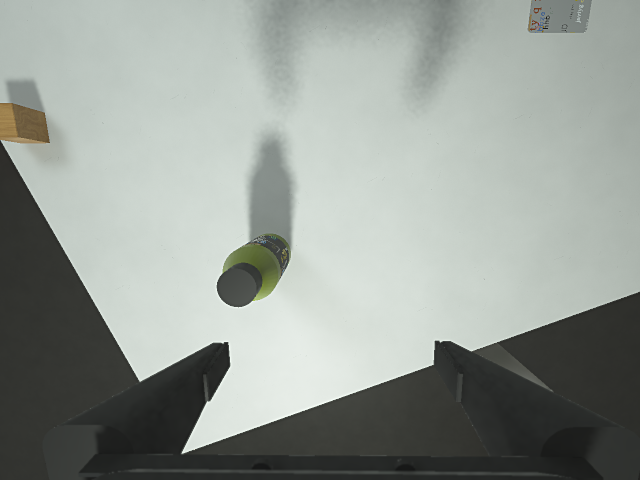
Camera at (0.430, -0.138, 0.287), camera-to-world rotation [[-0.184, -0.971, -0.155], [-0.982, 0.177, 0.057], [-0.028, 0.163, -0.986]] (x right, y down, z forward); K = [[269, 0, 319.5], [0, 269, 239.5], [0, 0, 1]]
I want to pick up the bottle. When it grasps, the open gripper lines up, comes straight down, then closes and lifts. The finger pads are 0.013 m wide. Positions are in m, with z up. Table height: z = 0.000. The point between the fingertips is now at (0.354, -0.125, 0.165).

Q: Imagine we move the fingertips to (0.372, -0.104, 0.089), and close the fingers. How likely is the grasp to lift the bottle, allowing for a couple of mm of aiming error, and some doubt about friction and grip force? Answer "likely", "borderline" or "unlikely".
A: unlikely

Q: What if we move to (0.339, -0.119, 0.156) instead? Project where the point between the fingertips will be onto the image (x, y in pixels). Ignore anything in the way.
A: (324, 370)

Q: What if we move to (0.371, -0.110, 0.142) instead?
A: (299, 307)

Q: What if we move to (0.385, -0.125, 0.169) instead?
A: (318, 298)

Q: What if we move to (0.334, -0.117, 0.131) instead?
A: (322, 353)
